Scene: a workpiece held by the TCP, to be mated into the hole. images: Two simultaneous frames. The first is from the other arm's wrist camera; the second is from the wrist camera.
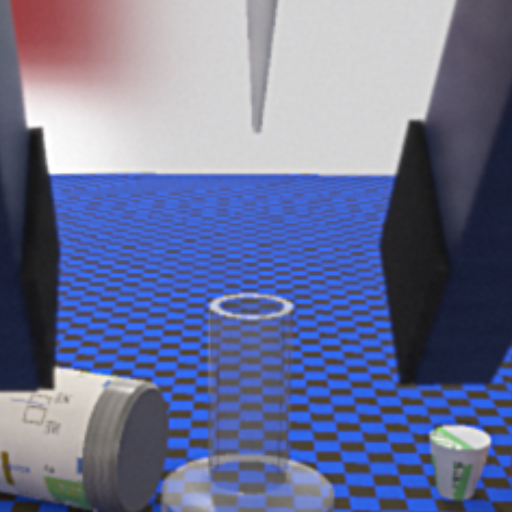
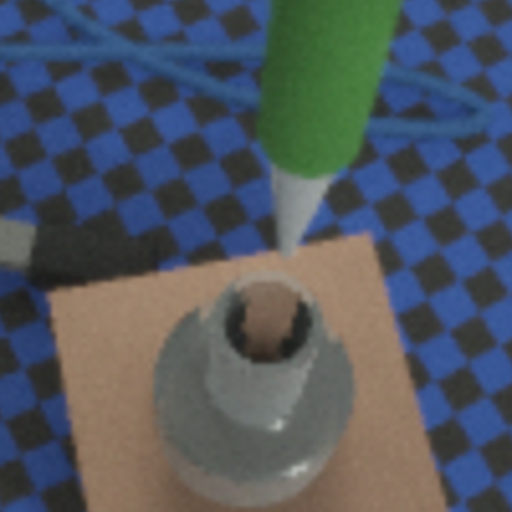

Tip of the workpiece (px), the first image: (256, 132)
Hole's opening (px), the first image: (251, 305)
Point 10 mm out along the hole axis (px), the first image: (252, 264)
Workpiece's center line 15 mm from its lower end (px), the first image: (259, 63)
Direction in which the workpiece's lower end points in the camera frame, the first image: [-0.01, 0.94, 0.33]
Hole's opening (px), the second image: (267, 322)
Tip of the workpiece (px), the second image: (285, 253)
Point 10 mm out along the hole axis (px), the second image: (270, 305)
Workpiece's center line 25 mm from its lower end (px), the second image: (297, 190)
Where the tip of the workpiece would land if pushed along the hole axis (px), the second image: (269, 329)
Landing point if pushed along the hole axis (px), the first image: (252, 304)
